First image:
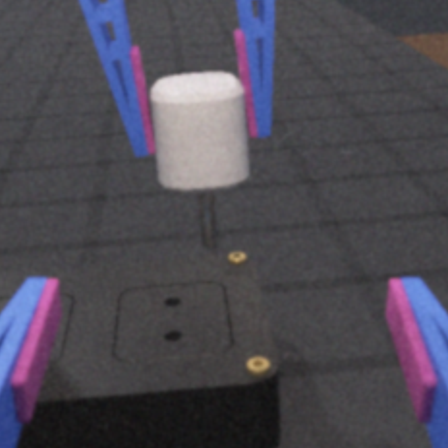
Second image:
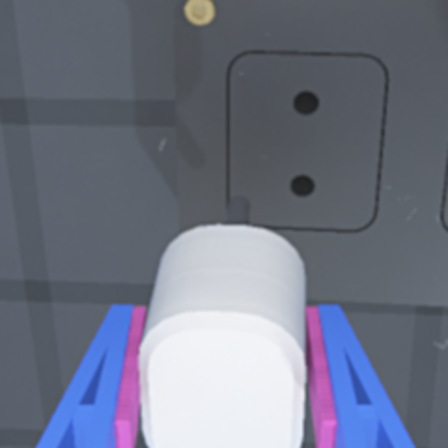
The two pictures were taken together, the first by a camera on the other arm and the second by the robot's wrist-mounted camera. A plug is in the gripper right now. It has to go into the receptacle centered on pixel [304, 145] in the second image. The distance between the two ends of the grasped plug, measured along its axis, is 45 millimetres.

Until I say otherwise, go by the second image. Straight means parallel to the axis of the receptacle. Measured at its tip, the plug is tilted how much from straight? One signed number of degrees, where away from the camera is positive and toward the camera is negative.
-4°
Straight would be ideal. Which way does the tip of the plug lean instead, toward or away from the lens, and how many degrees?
Toward the lens, 4°
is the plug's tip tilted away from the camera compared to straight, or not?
no
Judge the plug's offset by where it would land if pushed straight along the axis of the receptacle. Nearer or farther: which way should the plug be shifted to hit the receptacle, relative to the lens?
Nearer
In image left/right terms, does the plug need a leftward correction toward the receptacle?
No
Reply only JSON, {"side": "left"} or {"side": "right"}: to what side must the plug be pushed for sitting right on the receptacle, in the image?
{"side": "right"}
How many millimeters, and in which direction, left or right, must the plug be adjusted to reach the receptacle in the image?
11 mm, right
